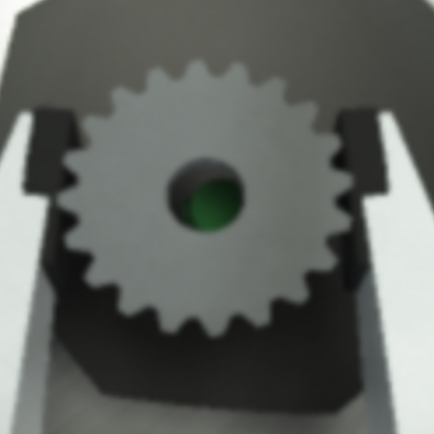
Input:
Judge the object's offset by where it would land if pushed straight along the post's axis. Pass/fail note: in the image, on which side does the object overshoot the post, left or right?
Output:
Left
